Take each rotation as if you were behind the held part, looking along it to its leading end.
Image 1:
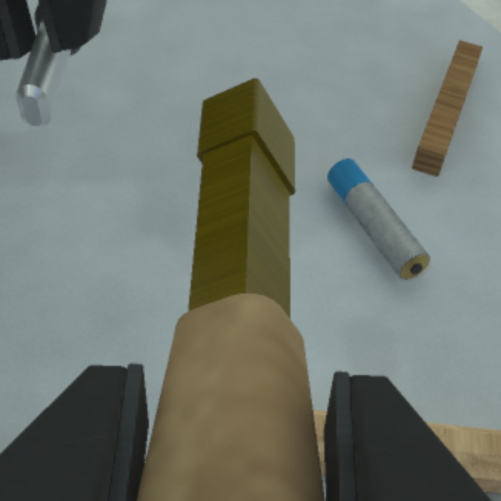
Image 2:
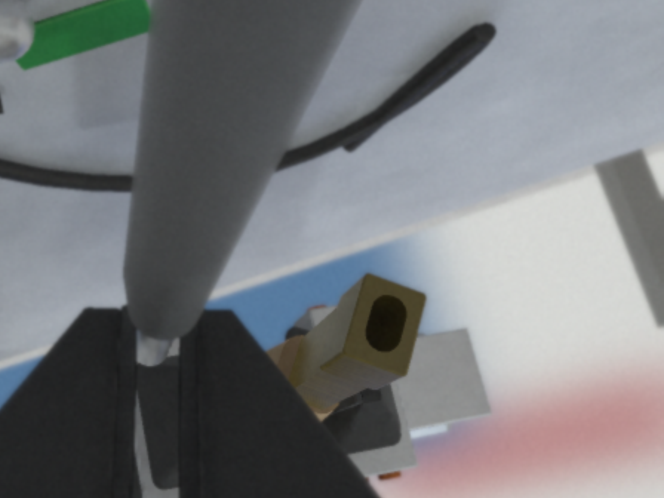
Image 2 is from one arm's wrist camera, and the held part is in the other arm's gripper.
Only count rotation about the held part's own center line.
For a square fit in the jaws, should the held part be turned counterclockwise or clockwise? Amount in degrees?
Clockwise, 30 degrees
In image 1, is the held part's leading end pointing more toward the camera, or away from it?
Away
